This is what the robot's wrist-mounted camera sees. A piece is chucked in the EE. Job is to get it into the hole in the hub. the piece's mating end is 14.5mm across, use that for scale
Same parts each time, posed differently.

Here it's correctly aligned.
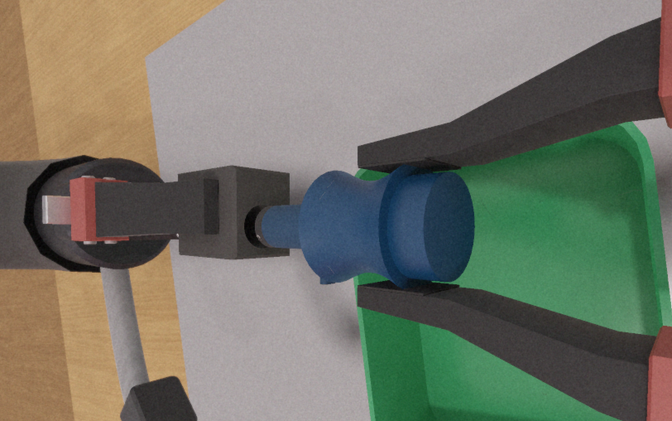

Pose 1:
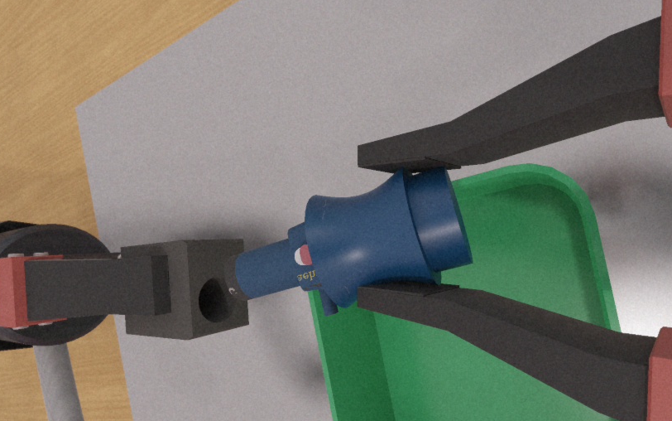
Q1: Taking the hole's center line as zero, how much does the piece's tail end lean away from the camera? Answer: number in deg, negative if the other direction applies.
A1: 14
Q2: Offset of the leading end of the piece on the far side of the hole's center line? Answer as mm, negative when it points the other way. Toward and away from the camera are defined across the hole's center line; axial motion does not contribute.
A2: -5
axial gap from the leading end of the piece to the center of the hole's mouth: 15 mm

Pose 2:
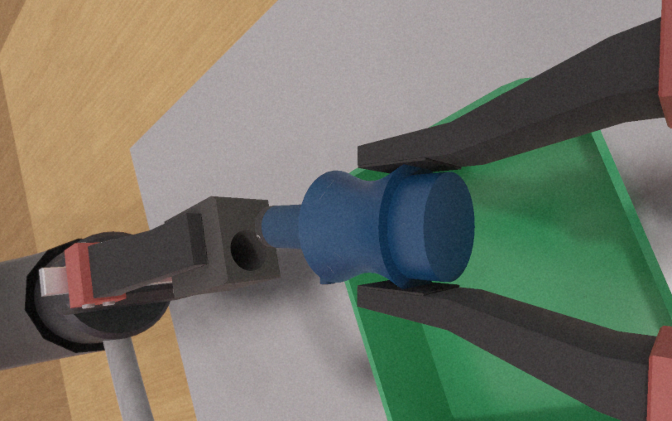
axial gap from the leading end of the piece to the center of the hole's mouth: 15 mm
